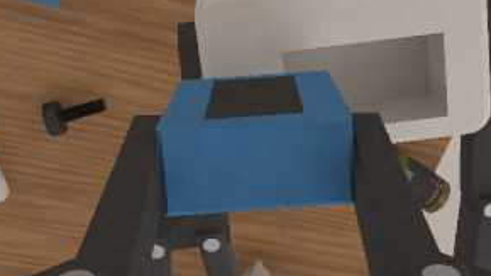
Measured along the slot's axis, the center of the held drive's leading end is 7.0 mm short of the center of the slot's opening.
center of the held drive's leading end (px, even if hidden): (256, 108)
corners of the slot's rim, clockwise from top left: (281, 52), (443, 32), (448, 116), (290, 135)
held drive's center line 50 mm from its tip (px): (257, 163)
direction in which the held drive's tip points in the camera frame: [-0.02, -0.21, 0.98]
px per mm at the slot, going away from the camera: 4.2
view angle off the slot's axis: 17 degrees
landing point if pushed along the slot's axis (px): (255, 100)
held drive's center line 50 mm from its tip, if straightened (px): (266, 188)

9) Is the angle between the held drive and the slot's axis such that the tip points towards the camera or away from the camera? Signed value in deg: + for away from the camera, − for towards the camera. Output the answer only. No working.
+5

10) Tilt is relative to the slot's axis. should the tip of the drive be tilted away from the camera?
no

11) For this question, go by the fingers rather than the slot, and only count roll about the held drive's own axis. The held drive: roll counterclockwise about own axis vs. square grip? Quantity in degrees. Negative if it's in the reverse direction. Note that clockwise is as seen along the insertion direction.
+3

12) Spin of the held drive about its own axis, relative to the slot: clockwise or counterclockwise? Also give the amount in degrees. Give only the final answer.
clockwise, 3 degrees
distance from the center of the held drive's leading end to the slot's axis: 26 mm
